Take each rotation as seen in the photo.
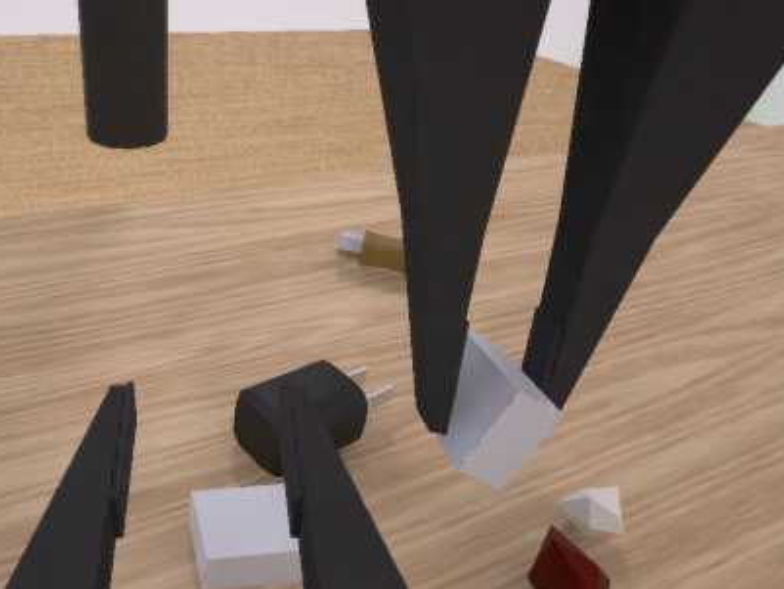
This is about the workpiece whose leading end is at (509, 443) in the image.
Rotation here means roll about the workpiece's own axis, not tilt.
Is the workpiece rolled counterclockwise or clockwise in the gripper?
clockwise
